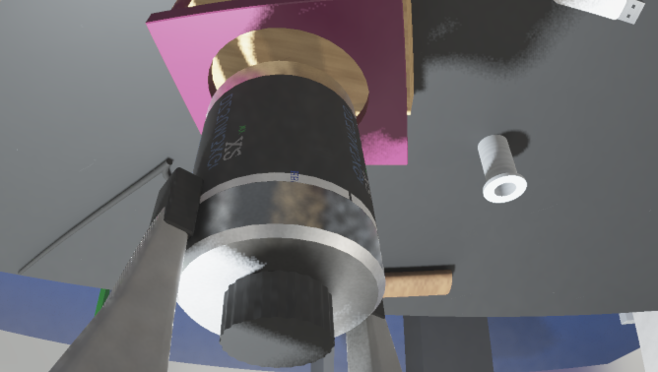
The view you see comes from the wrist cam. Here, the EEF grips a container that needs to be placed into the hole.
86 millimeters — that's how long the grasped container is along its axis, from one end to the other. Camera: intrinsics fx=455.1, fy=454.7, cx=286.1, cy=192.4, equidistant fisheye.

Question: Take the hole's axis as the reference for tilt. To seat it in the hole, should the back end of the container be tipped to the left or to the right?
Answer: left

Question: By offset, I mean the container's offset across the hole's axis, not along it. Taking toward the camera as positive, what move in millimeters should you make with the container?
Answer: 7 mm

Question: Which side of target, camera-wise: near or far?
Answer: Far.

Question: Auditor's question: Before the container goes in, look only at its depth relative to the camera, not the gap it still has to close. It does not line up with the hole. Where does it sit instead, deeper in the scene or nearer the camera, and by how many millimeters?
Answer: Deeper in the scene, 7 mm

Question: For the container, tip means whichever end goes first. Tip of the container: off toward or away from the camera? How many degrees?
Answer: Away, 13°

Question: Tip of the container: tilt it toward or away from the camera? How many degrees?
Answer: Toward, 13°
